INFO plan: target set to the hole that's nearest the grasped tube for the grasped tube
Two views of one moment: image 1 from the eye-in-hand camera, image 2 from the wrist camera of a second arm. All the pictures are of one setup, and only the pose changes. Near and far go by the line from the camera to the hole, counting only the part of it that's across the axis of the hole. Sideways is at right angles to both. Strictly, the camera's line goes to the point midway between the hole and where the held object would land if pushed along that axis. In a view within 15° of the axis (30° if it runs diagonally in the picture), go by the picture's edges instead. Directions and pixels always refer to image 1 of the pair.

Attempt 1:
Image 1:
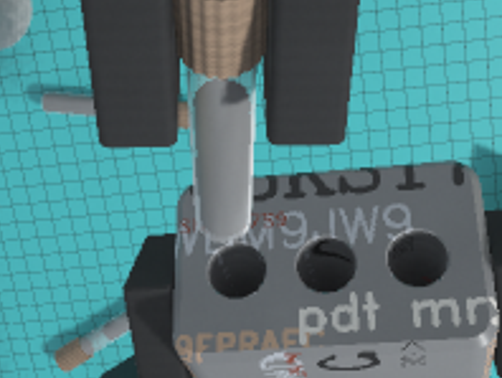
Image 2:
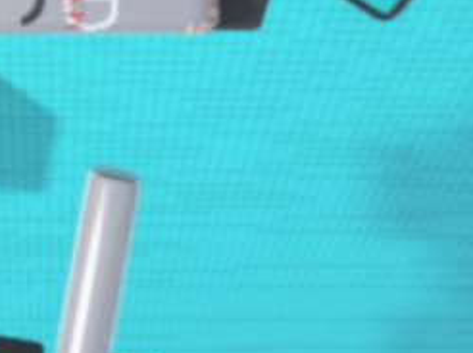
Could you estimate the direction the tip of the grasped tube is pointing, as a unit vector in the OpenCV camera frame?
[0.00, 0.52, 0.85]

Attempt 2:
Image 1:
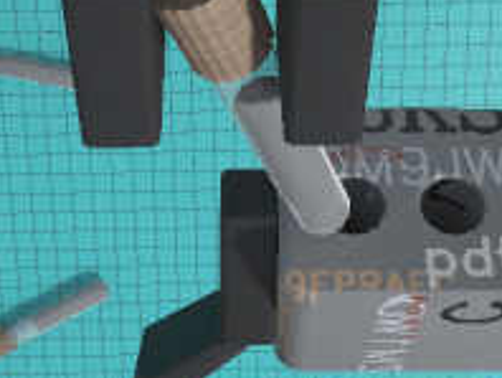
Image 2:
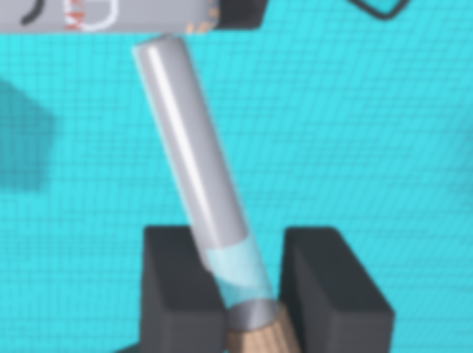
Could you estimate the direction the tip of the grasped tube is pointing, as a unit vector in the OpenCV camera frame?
[0.31, 0.49, 0.82]

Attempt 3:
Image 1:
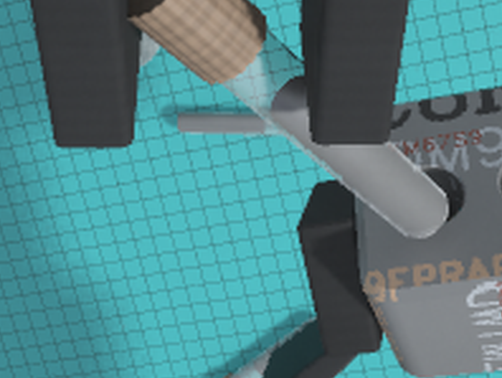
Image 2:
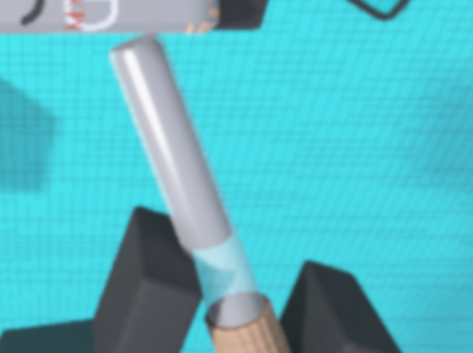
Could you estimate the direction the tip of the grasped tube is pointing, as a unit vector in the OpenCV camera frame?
[0.62, 0.48, 0.61]
